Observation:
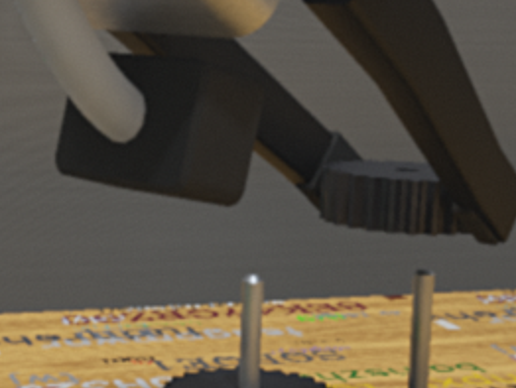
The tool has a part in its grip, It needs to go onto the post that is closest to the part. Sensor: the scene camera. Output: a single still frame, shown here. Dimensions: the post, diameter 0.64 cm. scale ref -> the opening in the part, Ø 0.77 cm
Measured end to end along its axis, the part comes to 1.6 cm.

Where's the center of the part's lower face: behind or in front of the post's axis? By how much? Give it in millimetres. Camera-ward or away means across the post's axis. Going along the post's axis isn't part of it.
Can't tell exactly from this view: probably between 2.0 mm in front and 11.0 mm behind. A closer look or another angle would help.

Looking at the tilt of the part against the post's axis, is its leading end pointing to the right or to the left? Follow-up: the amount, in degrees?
1° left

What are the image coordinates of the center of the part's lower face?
(403, 221)

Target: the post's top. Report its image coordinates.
(424, 269)

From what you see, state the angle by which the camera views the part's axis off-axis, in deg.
82

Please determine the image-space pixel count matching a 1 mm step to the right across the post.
3.3

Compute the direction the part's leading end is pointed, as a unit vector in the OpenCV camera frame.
[-0.04, 0.99, 0.15]

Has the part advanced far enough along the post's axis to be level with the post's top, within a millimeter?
No

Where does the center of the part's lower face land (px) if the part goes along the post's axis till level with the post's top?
(401, 264)

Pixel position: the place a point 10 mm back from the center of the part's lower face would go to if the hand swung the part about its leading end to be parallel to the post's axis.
(404, 189)
